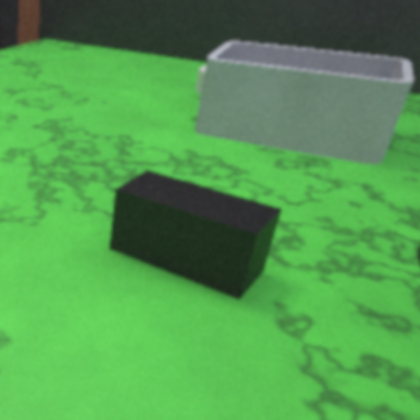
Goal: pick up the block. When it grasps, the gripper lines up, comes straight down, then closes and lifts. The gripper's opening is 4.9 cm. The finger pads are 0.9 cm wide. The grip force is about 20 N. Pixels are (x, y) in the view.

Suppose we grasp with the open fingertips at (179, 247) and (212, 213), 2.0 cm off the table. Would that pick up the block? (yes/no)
yes
